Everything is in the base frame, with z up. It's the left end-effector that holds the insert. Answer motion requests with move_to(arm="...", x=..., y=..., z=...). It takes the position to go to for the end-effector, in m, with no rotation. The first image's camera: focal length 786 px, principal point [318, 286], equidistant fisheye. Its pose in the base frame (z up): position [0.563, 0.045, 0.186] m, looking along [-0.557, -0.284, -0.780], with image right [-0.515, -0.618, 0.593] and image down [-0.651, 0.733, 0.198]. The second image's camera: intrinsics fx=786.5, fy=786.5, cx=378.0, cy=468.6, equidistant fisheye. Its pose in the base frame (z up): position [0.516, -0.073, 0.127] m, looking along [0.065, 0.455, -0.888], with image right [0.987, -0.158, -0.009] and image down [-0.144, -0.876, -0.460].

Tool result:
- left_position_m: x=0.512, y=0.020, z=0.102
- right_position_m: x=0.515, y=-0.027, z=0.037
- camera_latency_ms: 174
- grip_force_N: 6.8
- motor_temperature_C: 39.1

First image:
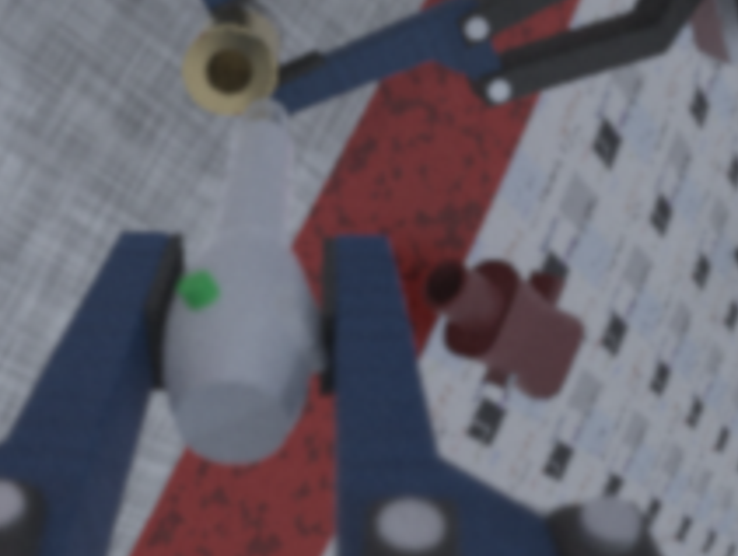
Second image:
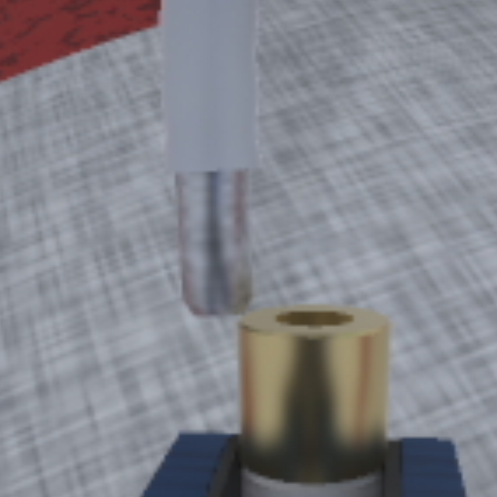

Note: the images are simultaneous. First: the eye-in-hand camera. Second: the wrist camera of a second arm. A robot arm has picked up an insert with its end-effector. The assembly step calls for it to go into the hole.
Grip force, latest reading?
6.8 N
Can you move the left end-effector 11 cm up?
move_to(arm="left", x=0.512, y=0.020, z=0.212)
